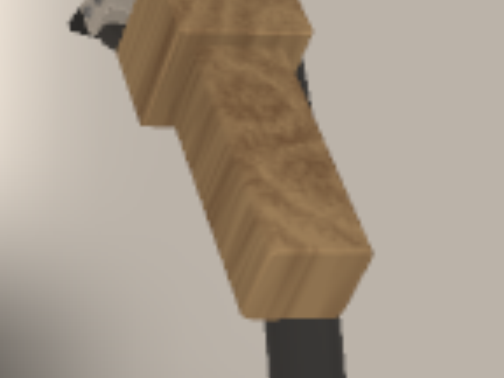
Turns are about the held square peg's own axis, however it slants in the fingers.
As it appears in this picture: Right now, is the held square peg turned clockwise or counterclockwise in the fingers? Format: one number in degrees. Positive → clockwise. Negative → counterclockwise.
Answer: -16
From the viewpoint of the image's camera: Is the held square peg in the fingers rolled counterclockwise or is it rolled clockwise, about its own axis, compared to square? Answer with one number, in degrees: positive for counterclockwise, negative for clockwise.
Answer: +16
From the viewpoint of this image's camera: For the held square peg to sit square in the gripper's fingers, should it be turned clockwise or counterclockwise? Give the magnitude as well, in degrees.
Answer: clockwise, 16 deg
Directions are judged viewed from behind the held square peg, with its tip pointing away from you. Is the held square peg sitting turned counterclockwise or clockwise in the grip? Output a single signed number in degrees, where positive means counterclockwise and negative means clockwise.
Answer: -16
